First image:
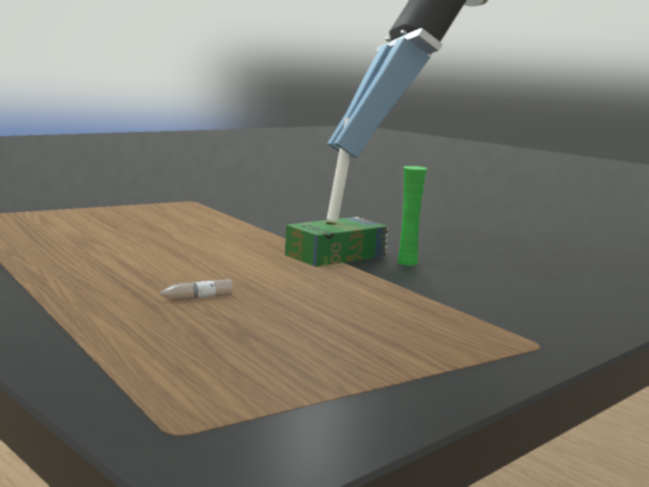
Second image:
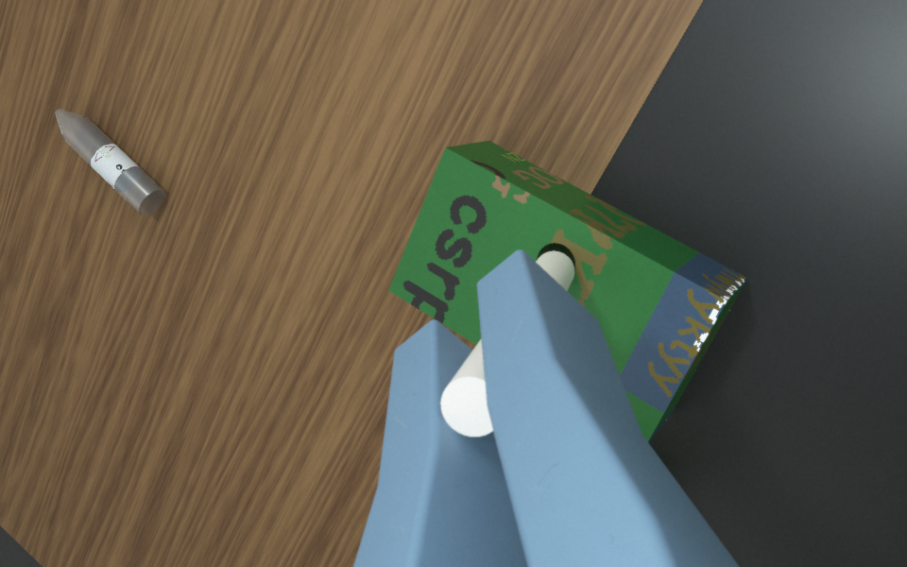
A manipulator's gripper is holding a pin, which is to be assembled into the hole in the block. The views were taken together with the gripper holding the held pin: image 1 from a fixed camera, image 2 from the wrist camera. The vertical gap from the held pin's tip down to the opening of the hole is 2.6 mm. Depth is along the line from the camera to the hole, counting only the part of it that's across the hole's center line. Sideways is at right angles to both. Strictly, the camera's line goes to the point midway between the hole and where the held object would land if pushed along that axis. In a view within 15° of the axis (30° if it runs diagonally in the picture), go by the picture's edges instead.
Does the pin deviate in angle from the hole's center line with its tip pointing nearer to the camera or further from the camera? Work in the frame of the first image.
nearer
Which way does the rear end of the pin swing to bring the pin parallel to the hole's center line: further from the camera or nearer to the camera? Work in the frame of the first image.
nearer
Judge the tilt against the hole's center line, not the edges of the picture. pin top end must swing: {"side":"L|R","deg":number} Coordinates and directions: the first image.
{"side":"L","deg":7}
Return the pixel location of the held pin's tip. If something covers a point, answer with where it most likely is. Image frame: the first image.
[332, 220]
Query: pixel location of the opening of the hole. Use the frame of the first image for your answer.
[330, 223]
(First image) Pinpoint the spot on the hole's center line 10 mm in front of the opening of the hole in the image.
[331, 210]
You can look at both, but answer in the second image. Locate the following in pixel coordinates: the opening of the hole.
[555, 263]
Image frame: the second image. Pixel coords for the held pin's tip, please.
[554, 270]
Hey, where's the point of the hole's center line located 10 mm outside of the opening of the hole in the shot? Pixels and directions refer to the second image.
[538, 272]
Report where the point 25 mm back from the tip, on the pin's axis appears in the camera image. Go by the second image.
[534, 303]
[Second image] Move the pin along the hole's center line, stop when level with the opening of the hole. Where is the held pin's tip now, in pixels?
[558, 268]
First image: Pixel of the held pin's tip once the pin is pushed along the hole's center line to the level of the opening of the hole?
[332, 223]
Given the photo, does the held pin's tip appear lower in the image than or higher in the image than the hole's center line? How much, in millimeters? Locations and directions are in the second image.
1.3 mm lower
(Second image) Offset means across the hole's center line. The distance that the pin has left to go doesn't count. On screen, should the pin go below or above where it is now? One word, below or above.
above
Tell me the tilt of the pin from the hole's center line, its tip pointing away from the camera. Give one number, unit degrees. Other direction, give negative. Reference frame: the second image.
10
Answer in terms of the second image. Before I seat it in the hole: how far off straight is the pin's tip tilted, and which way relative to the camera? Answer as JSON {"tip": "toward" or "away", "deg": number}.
{"tip": "away", "deg": 10}
